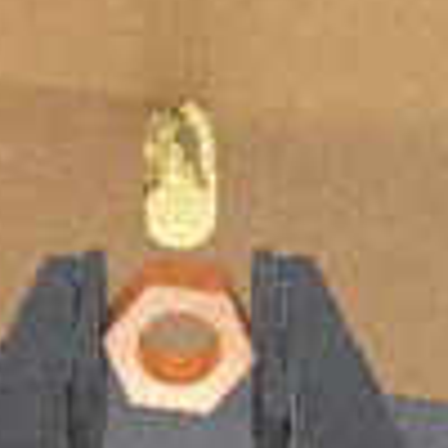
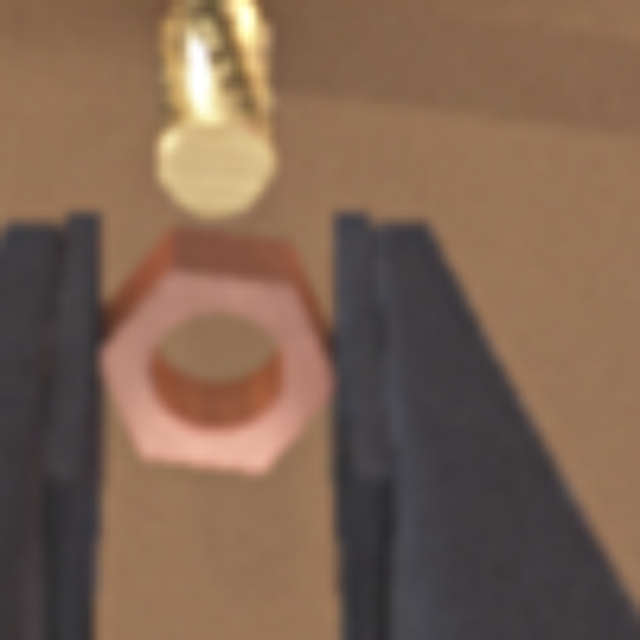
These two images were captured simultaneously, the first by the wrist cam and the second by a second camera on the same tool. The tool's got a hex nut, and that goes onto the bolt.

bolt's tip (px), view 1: x=180, y=217
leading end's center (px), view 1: x=179, y=317
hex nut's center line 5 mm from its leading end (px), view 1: x=179, y=349
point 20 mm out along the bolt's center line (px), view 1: x=180, y=331
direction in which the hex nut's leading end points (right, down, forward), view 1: [0.00, -0.47, 0.88]
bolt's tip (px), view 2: x=215, y=167
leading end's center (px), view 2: x=217, y=321
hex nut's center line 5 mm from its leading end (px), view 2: x=217, y=371
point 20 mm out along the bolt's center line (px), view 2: x=215, y=348
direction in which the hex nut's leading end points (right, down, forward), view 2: [0.00, -0.47, 0.88]
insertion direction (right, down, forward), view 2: [0.00, -0.47, 0.88]
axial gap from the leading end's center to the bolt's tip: 18 mm
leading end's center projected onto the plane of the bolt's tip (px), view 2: x=217, y=165
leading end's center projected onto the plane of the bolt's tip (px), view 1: x=179, y=218

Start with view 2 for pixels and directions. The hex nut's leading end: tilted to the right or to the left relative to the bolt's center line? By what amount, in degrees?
0°
